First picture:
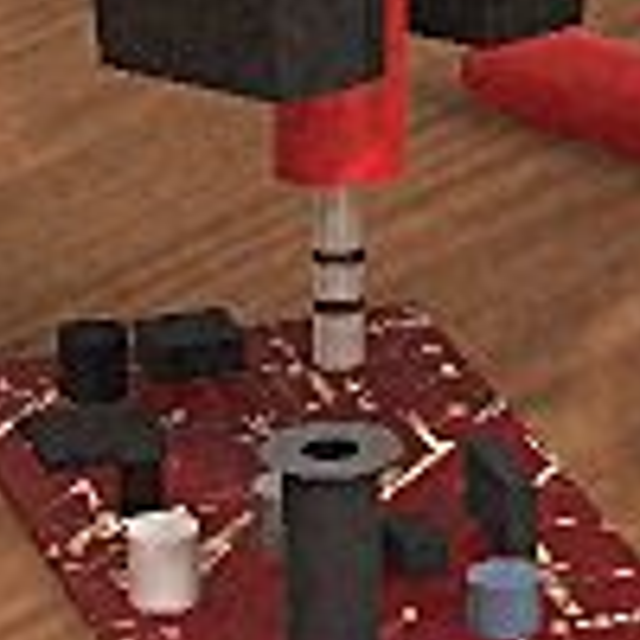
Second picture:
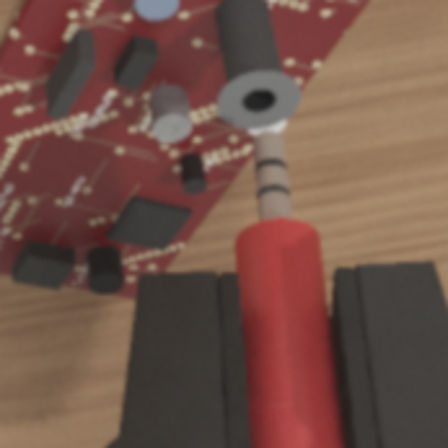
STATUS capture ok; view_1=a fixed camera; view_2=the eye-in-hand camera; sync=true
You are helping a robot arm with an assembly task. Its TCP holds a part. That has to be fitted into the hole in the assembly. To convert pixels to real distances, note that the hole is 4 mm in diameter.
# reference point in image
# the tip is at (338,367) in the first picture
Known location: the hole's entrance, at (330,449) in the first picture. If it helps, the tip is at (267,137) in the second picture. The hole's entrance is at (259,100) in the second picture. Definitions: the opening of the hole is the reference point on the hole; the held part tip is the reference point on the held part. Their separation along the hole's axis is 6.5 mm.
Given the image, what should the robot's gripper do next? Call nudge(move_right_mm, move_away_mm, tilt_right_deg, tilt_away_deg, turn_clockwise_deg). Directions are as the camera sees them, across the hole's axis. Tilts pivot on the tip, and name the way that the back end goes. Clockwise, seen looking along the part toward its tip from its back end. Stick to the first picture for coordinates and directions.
nudge(-0.6, 0.7, -1, -5, 0)
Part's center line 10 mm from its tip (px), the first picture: (338,227)
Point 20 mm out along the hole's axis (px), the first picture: (327,179)
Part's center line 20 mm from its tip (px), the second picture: (281,291)
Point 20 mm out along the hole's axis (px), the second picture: (286,238)
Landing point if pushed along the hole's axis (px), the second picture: (259,95)
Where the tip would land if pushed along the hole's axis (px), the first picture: (339,453)
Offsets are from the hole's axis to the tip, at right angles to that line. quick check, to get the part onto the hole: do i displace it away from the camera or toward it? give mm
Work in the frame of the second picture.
away from the camera, 0.9 mm
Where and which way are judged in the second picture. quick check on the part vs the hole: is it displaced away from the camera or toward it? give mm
toward the camera, 0.9 mm
